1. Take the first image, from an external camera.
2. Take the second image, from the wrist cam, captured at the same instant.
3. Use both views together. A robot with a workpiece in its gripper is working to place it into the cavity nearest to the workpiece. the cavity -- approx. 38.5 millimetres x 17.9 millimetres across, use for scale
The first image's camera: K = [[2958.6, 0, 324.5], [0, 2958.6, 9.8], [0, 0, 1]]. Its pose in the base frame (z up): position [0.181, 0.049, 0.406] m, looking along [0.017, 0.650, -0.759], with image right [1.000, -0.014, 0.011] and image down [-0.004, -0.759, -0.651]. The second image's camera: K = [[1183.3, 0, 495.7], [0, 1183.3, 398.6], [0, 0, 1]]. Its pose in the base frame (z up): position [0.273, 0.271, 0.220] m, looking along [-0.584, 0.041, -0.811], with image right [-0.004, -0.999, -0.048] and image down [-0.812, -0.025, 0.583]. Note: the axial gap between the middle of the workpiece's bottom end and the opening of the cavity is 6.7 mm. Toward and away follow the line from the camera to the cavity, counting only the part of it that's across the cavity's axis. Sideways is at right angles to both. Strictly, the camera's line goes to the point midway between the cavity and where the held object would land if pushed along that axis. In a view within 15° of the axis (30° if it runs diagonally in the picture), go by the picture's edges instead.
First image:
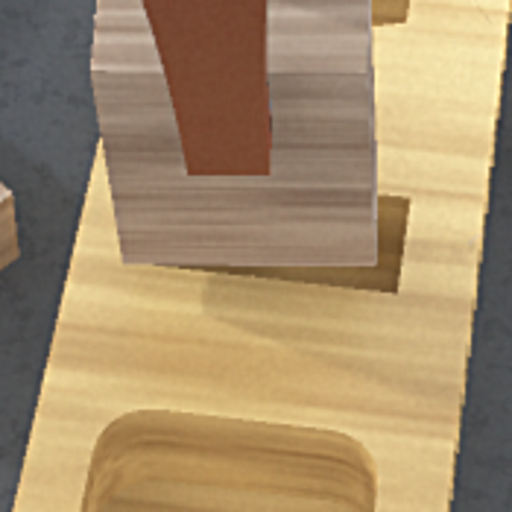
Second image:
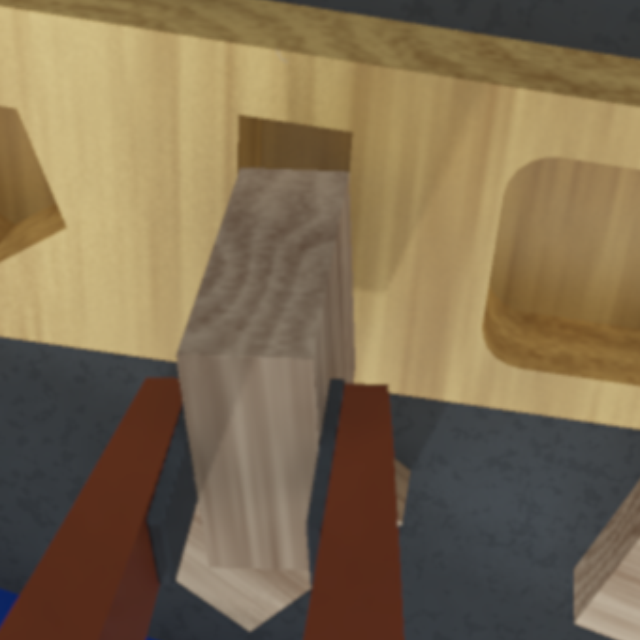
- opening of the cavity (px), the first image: [277, 230]
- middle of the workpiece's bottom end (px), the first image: [251, 218]
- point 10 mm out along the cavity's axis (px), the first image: [277, 190]
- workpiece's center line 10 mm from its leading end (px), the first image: [247, 180]
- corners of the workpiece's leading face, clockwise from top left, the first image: [130, 171], [377, 173], [375, 267], [122, 264]
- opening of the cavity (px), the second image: [290, 231]
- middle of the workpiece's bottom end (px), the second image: [301, 272]
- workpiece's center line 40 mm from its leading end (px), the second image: [266, 431]
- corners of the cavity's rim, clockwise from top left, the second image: [238, 114], [352, 131], [336, 336], [234, 321]
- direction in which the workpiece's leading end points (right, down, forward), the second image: [-0.01, -0.62, 0.78]
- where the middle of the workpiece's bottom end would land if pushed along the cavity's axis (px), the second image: [308, 252]
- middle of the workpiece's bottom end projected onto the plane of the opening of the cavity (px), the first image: [251, 245]

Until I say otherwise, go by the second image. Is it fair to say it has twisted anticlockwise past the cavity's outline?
Yes

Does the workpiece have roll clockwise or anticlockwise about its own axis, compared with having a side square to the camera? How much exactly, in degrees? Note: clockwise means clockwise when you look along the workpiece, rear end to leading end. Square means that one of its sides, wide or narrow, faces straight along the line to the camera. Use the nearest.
anticlockwise, 14°

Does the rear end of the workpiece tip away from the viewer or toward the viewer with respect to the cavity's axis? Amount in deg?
away, 1°

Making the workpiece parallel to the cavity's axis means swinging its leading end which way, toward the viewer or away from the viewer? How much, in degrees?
away, 1°

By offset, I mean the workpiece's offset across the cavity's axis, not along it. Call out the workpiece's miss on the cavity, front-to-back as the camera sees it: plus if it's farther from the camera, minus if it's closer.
+2 mm

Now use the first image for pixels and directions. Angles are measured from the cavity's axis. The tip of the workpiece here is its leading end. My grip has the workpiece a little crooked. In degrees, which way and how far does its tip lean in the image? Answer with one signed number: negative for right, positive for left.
-3°

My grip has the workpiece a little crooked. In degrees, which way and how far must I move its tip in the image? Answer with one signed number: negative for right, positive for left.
3°
